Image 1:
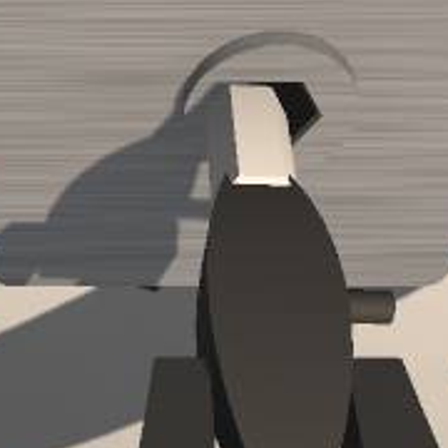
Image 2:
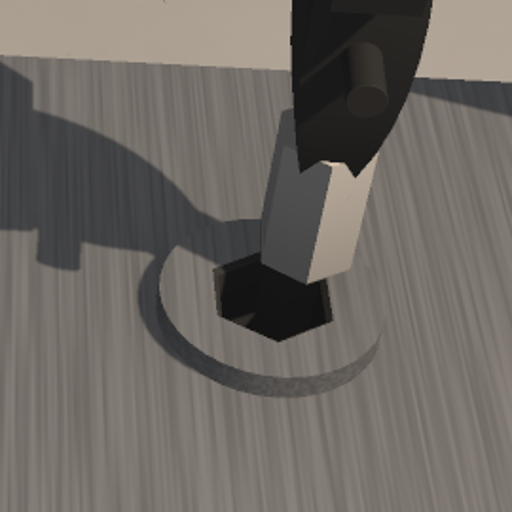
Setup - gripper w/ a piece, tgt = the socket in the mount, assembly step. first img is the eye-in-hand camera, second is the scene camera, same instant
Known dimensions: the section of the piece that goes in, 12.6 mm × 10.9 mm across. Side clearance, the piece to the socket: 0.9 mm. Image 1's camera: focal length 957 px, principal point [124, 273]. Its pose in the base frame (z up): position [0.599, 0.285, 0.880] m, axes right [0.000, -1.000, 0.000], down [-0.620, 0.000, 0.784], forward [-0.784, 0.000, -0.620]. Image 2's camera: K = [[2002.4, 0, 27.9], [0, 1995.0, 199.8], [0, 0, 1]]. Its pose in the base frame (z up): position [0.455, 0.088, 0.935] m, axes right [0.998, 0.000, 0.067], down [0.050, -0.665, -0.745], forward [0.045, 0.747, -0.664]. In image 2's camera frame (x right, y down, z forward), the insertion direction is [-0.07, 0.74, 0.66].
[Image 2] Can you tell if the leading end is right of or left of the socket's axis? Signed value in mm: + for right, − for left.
+3
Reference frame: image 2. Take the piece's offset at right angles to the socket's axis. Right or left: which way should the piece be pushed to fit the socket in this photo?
It should be pushed to the left.
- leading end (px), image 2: [303, 250]
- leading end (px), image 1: [245, 111]
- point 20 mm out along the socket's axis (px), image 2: [298, 171]
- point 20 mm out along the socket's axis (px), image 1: [284, 210]
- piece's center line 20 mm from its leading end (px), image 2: [331, 125]
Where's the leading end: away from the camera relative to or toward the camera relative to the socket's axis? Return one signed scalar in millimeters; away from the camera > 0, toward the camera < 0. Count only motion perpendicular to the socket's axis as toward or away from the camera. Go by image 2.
+5
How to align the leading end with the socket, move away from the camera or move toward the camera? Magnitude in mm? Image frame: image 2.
5 mm toward
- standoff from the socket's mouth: 3 mm
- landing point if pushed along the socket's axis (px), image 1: [243, 97]
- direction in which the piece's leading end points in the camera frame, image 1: [0.00, -0.78, 0.62]
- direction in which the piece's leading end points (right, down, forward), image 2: [-0.07, 0.74, 0.66]
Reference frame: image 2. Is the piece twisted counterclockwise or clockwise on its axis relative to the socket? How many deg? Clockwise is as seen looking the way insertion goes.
3° clockwise
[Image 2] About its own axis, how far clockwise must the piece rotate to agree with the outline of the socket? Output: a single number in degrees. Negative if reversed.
-3
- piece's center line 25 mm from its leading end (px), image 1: [259, 236]
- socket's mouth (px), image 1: [270, 116]
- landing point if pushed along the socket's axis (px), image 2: [299, 269]
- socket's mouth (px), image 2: [272, 294]
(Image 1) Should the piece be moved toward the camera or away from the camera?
away from the camera
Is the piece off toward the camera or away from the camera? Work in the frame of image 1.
toward the camera
